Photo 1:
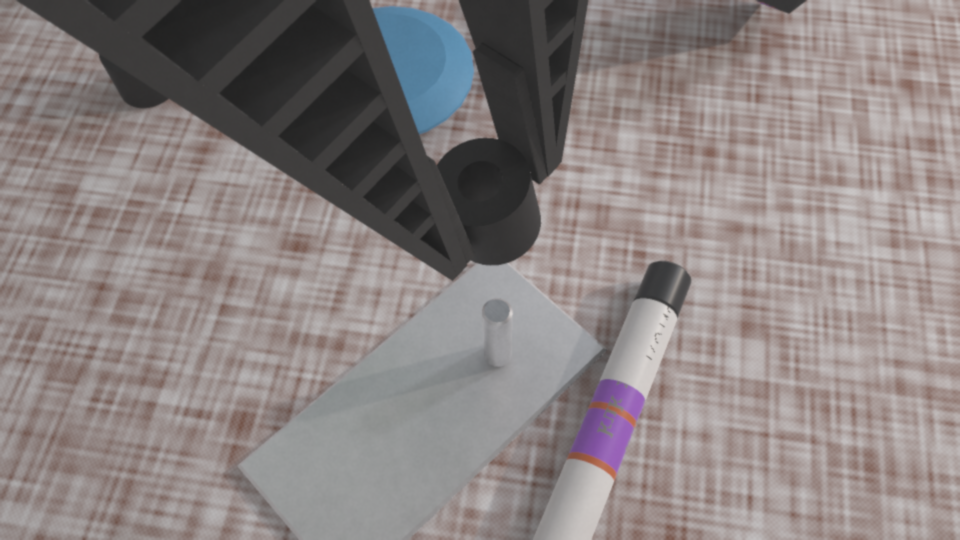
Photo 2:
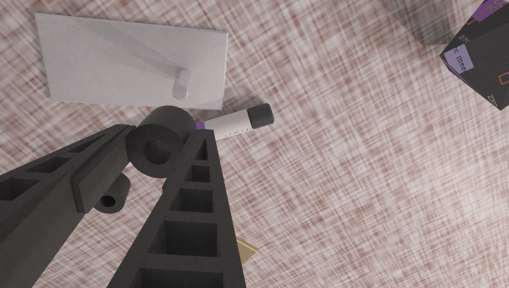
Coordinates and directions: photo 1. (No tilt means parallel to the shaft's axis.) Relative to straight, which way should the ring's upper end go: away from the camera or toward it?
Its upper end should go away from the camera.
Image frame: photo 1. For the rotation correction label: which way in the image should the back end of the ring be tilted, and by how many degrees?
Right, 8.8°
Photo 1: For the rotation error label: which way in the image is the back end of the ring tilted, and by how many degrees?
Left, 8.8°
